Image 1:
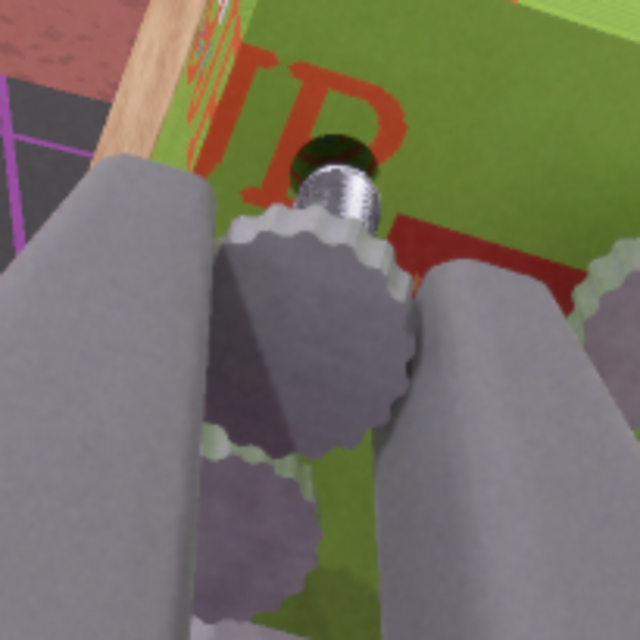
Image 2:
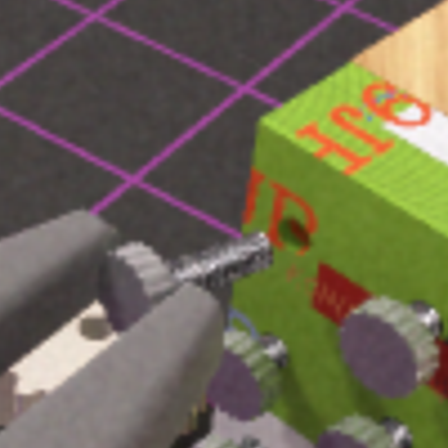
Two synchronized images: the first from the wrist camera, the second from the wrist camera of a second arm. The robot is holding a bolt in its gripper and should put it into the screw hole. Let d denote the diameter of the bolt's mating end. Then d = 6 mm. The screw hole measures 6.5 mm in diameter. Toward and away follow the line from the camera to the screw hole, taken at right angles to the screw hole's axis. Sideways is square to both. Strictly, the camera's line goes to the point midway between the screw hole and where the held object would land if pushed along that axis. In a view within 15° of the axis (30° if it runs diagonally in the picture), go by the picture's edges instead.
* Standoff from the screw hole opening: 7.0 mm
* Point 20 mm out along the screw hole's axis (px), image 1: [352, 311]
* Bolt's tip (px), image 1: [339, 204]
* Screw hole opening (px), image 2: [294, 235]
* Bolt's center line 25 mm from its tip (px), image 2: [126, 298]
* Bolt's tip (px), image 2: [262, 249]
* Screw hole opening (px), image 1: [334, 174]

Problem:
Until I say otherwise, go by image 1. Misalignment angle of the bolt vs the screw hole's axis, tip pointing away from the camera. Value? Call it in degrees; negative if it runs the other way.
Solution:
+9
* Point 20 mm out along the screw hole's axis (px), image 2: [206, 295]
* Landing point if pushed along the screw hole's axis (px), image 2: [292, 229]

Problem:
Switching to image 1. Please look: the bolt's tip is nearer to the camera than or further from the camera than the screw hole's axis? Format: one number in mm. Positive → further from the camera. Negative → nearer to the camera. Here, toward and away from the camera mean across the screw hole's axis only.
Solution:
-1.1

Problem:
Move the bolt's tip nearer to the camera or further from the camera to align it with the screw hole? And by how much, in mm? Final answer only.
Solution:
Further, 1.1 mm

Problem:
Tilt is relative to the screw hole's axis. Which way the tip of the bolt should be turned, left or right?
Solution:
It should be turned to the left.

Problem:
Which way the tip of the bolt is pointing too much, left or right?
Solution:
It points too much to the right.
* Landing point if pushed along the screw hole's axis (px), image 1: [333, 160]
